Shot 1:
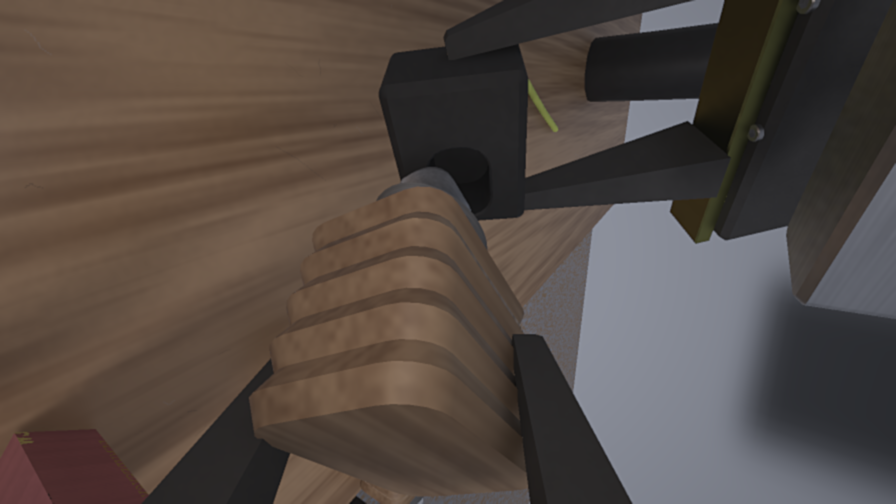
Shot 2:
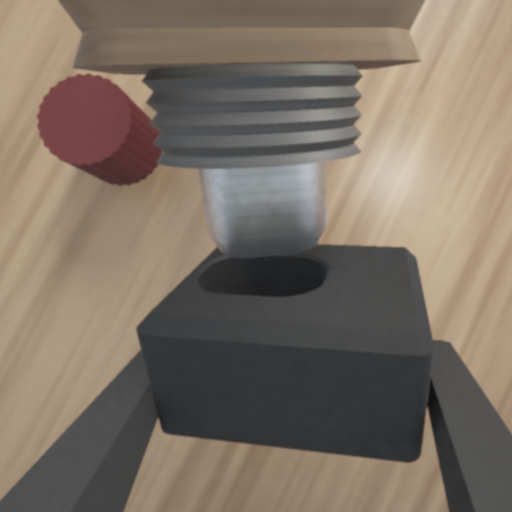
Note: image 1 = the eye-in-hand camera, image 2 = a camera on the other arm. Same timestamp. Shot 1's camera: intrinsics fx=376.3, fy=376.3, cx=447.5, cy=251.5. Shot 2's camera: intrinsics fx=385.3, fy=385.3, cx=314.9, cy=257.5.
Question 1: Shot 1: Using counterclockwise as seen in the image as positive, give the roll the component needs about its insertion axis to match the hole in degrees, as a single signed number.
-20
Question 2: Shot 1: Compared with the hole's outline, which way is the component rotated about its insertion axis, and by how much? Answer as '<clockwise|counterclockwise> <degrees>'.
counterclockwise 20
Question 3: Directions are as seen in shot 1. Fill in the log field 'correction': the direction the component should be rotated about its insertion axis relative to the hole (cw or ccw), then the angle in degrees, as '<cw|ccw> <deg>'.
cw 20
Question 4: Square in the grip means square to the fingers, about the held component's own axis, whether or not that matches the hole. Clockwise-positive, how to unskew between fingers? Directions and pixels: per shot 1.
+25°
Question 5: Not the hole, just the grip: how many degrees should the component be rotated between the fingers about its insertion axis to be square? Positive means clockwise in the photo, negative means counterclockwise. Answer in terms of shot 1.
25°
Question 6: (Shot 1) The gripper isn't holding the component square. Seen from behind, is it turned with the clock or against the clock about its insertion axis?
It's turned against the clock.
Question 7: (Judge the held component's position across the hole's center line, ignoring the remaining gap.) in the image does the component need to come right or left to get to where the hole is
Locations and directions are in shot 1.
right
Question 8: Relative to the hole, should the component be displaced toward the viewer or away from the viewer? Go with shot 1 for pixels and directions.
Toward the viewer
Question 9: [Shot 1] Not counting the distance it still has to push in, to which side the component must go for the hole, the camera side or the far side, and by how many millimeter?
To the camera side, 1.4 mm.
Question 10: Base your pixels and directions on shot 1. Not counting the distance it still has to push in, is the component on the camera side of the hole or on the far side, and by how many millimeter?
On the far side, 1.4 mm.
